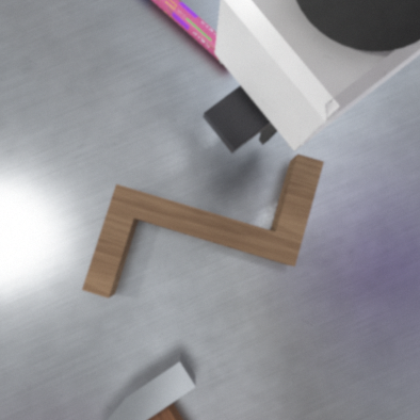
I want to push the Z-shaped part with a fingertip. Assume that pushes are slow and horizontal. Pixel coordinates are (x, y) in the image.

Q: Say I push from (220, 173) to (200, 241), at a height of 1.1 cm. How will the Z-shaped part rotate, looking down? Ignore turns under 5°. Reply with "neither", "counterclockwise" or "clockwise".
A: neither

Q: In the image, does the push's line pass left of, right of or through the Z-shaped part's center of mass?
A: Through it

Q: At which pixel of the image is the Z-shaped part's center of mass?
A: (204, 225)

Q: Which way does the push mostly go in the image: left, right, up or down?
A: down
